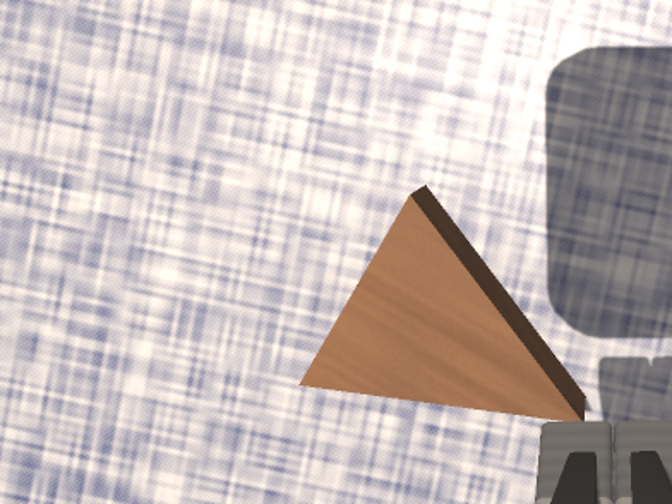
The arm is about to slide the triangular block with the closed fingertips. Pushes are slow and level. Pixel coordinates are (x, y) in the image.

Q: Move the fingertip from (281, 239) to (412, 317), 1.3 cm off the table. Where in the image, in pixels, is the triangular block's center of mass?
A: (438, 324)

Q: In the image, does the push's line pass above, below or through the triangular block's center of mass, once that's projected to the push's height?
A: Through it

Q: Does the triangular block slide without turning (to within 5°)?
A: Yes
